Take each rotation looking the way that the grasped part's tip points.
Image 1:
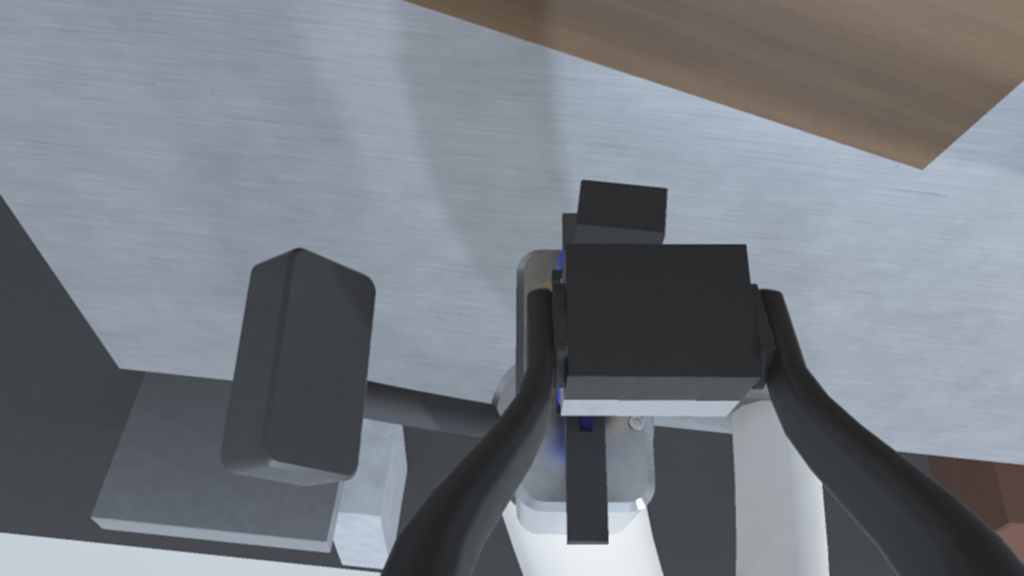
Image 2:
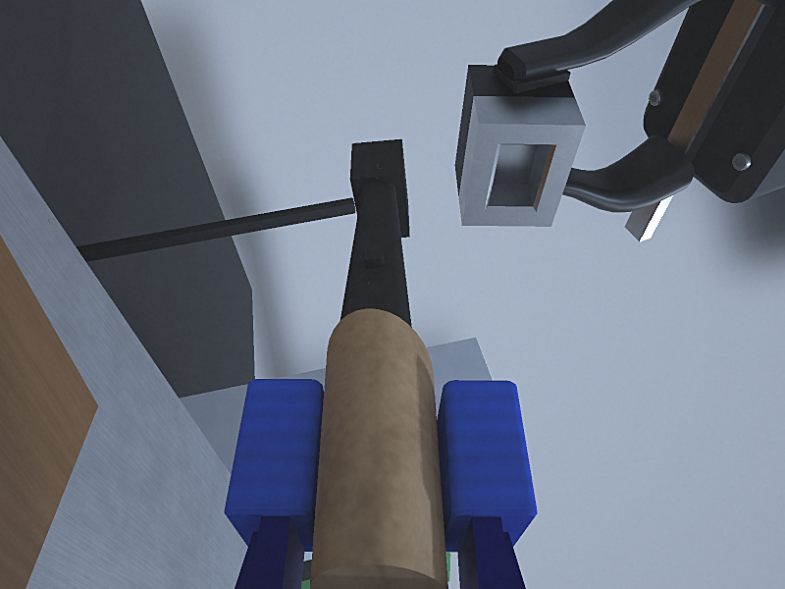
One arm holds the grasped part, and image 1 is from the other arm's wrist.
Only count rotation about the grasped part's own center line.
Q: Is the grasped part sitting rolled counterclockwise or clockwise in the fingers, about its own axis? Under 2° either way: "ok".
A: counterclockwise
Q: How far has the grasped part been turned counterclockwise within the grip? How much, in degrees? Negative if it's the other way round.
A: 7
